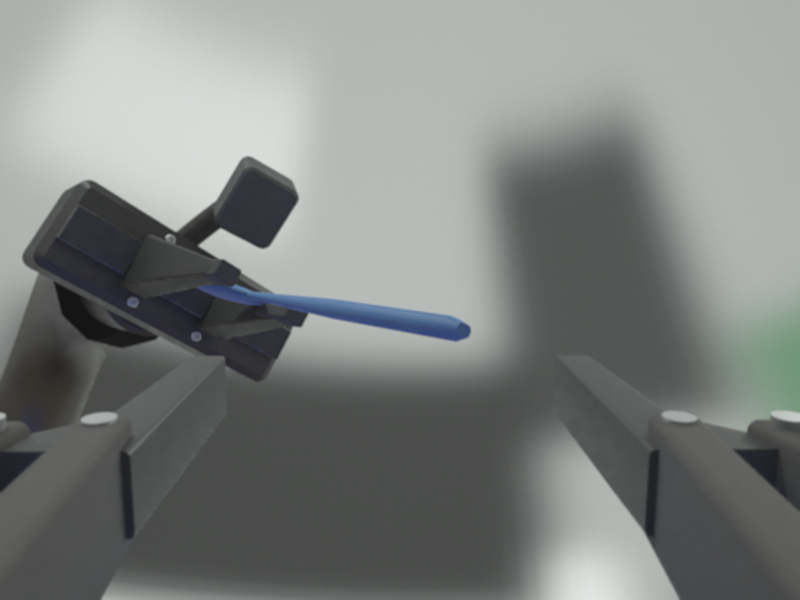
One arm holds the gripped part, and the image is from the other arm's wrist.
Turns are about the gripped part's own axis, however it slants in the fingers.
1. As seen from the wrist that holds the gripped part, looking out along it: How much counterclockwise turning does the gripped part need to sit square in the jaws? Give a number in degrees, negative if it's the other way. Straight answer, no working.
10
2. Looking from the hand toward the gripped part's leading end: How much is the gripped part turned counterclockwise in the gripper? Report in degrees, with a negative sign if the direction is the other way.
-10
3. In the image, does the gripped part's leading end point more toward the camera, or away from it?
Toward
